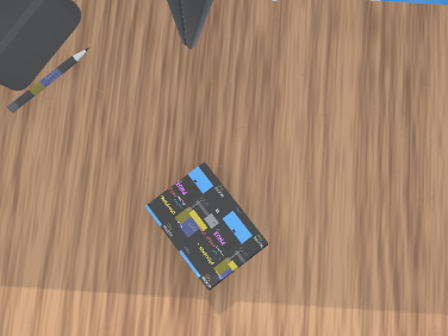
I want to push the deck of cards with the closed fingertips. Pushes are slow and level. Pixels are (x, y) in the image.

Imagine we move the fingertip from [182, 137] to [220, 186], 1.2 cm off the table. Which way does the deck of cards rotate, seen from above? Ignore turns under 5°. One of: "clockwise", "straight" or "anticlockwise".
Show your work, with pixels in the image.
In the image, it goes mostly down.
The center of mass is at [207, 225].
The push's line passes right of the center of mass.
Pushing down, right of the center of mass, turns it clockwise.
Answer: clockwise
